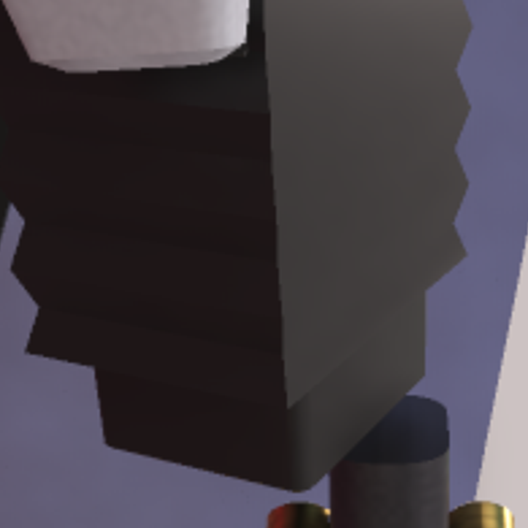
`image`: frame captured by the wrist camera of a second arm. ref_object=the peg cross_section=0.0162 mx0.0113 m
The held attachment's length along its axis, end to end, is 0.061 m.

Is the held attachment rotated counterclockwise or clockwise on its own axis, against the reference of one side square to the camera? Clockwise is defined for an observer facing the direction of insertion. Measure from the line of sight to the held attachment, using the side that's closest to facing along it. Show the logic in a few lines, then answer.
Across its leading end, its midline runs from [180, 387] to [374, 428]
Square to the camera, that would run from [160, 414] to [384, 400]
So it's rolled about 32° clockwise
Answer: clockwise
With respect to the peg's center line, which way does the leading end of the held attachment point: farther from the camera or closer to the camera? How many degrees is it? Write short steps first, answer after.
Leading end at [273, 407]
30 mm back along its center line: [252, 81]
If it were straight, that would be at [257, 76]
The difference has a component of 4.0 px closer to the camera
At about 1.67 px/mm, that's 4.0 / 1.67 = 2.4 mm
Its back end leans asin(2.4 / 30) = 5° that way, so its leading end points farther from the camera
Answer: farther, 5 deg
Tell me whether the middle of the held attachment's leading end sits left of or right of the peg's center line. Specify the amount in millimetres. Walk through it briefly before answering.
Leading end at [273, 407], peg at [389, 427]
Gap along the axis ≈ 2.3 mm
Pushed straight on, it lands at [275, 429]
Its miss has a component of 114.2 px left
Scale that way ≈ 10.55 px/mm
Offset = 114.2 / 10.55 = 10.8 mm
Answer: left, 10.8 mm
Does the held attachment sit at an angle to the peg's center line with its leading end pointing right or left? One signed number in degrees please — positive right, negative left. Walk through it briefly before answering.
Leading end at [273, 407]
30 mm back along its center line: [252, 81]
If it were straight, that would be at [257, 76]
The difference has a component of 3.7 px left
At about 12.17 px/mm, that's 3.7 / 12.17 = 0.3 mm
Its back end leans asin(0.3 / 30) = 1° that way, so its leading end points right
Answer: 1
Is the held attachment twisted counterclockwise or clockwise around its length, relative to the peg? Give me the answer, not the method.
clockwise
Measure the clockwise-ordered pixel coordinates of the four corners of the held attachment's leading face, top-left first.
[97, 446], [249, 337], [430, 372], [305, 497]
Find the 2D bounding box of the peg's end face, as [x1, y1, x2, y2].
[327, 395, 449, 463]
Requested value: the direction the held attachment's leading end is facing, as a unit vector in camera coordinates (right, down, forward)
[0.00, 0.88, 0.48]
